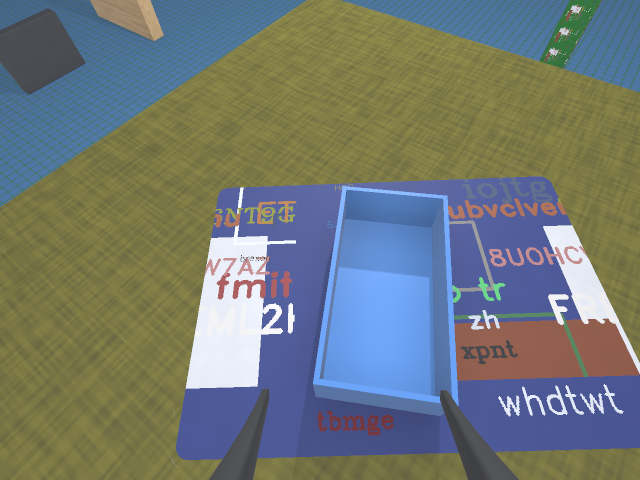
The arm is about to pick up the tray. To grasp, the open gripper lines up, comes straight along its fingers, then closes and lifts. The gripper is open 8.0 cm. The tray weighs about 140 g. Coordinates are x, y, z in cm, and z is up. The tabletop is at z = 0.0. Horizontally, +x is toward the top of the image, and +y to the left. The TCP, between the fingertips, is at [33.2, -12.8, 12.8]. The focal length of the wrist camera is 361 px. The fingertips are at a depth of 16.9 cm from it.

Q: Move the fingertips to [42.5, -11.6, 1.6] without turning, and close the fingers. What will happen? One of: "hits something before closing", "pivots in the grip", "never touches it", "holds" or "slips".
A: holds

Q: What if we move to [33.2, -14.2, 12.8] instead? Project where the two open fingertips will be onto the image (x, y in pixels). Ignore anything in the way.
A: [298, 393] and [470, 394]

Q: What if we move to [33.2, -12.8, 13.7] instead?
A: [266, 390] and [445, 391]

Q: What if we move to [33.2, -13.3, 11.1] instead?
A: [285, 399] and [443, 400]

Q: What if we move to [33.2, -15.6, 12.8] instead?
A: [328, 393] and [500, 394]

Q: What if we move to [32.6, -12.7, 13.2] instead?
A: [265, 405] and [443, 406]

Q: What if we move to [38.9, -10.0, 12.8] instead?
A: [227, 283] and [370, 283]

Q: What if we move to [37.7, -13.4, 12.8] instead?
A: [286, 303] and [436, 303]

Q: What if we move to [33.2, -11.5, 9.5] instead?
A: [254, 404] and [400, 406]
